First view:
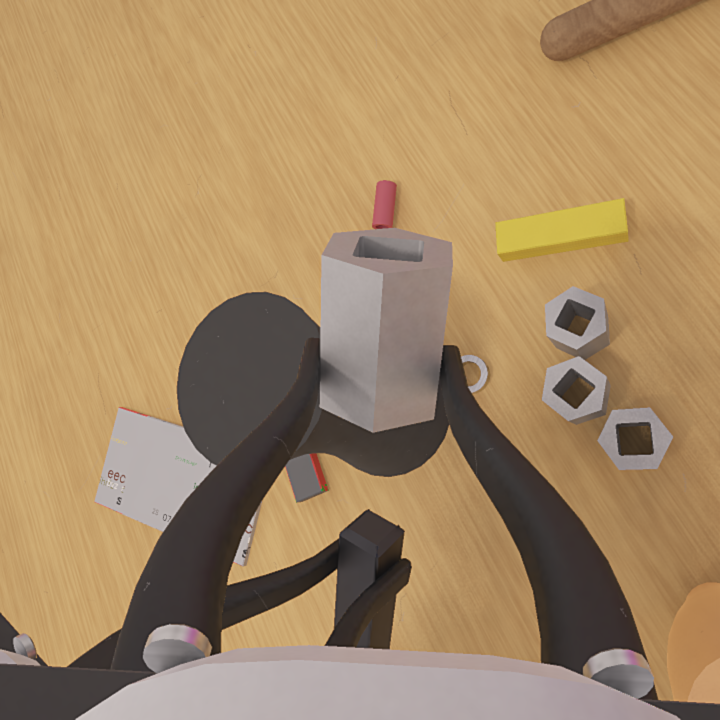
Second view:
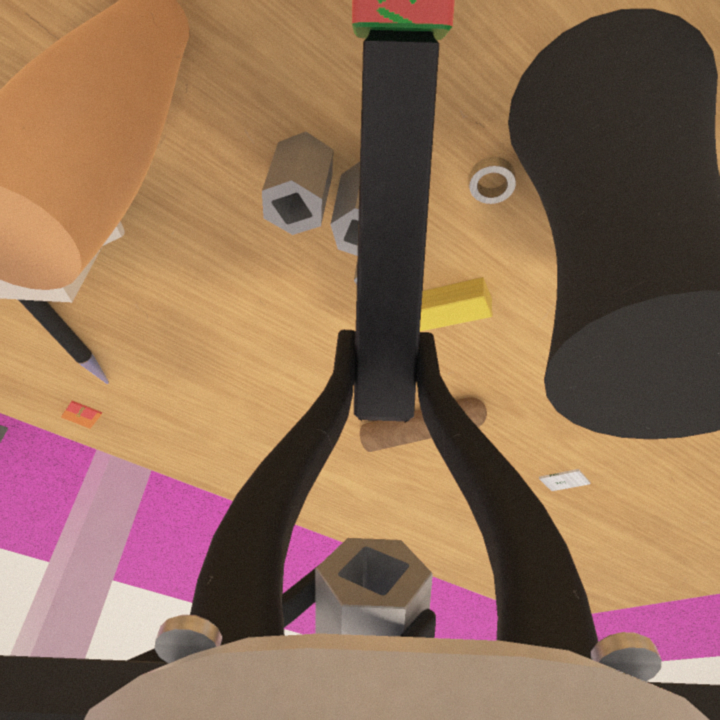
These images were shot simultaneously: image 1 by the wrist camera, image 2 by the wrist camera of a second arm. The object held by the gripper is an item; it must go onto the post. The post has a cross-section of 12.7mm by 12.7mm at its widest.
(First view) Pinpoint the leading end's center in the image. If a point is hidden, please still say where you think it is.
[379, 396]

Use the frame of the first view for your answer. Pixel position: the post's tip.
[372, 526]

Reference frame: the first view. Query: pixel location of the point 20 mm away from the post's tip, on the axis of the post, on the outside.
[378, 464]

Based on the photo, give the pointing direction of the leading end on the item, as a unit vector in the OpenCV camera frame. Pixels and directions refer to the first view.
[-0.04, 0.87, 0.49]

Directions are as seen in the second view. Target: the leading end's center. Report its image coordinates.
[374, 569]

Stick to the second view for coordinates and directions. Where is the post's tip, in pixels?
[383, 411]

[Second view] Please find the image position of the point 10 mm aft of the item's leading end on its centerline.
[372, 603]

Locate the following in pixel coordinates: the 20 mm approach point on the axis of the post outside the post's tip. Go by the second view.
[379, 488]

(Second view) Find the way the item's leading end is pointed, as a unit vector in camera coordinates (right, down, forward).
[0.03, -0.94, -0.35]

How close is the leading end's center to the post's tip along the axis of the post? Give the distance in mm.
40.7 mm

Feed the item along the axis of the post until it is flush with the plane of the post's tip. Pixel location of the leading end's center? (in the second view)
[381, 417]

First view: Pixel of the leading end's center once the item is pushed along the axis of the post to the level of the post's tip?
[367, 534]

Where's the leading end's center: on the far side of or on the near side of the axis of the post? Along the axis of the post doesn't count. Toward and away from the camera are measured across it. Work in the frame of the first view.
Near side

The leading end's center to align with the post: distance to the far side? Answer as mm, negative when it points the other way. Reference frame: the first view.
2.8

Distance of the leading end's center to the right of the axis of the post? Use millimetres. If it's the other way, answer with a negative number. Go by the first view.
-1.3

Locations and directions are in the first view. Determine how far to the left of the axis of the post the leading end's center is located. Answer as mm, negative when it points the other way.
1.3

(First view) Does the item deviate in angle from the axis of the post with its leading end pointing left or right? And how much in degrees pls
1° right

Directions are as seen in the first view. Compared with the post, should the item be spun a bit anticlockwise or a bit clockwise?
clockwise

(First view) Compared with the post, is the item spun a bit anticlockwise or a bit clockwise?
anticlockwise

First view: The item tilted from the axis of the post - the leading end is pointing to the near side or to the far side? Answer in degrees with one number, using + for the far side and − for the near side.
1

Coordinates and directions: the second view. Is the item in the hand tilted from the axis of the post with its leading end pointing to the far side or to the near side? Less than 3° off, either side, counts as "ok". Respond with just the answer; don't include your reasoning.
ok

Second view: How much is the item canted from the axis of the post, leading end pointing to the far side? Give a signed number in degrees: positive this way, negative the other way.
2
